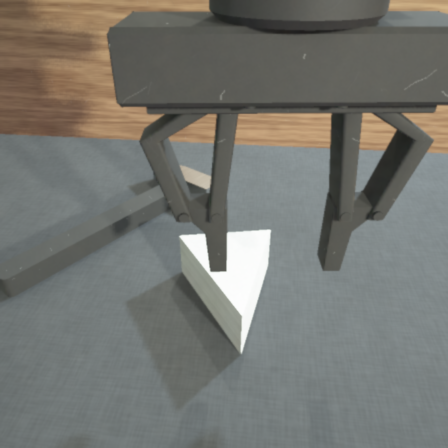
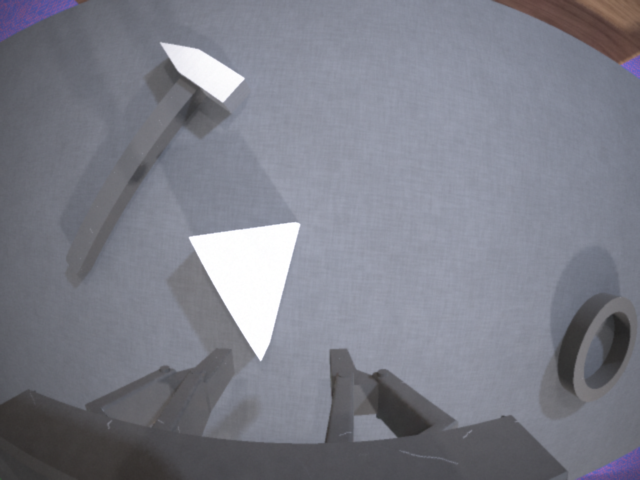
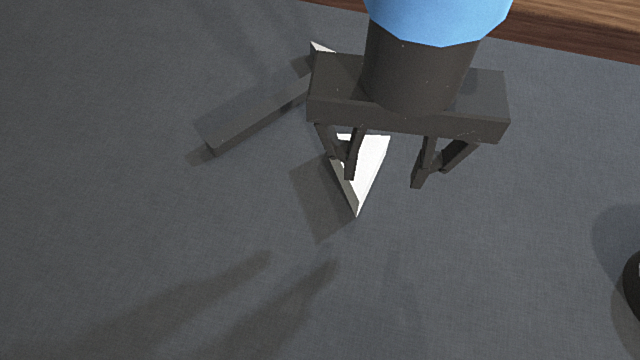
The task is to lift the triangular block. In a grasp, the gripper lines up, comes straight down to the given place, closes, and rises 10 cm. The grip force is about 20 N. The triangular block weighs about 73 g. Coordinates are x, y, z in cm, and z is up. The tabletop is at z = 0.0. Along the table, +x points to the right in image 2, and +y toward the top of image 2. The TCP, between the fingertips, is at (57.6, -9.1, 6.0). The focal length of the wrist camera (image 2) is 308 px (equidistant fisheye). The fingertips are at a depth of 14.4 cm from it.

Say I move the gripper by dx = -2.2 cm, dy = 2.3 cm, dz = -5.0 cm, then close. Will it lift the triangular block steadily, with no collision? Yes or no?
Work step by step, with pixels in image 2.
Open fingertips: (220, 296) and (294, 296)
Their height above the table: 1.0 cm
Way in: clear.
The fingers overlap it by 2.2 cm from their tips.
Width at the pads: 3.4 cm
Once gripped, the pads press on it about 20° from head-on.
Weight: about 73 g
Center of mass: (252, 272), 1.7 cm horizontally from the middle of where it's gripped
The pads can hold that.
Answer: Yes

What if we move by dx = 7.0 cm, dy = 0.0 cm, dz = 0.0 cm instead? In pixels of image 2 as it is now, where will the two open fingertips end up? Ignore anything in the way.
(372, 364) and (461, 354)

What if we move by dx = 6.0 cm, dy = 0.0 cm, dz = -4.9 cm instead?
(344, 333) and (417, 328)

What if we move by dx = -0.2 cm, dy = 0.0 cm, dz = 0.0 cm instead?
(230, 361) and (326, 362)
